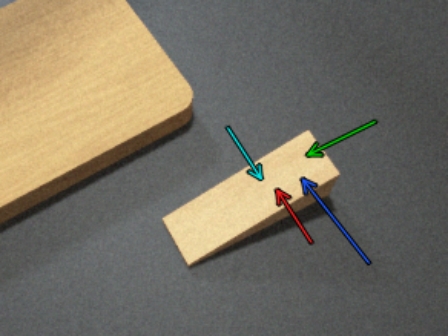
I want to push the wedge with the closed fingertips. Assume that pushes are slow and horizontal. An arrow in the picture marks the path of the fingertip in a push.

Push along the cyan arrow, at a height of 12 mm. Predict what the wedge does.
It slides along with almost no turn.
